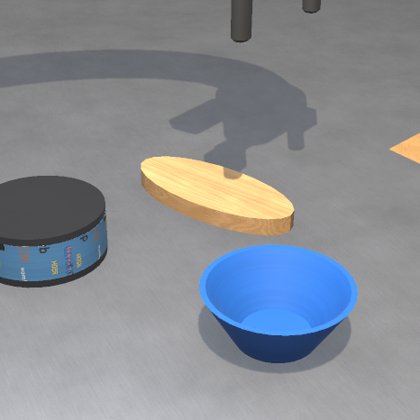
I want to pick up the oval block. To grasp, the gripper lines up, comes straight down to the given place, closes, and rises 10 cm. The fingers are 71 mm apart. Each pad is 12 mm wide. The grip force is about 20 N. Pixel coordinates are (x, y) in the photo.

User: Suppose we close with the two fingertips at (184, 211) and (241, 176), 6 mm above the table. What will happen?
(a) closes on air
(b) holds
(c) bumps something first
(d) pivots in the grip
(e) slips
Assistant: b
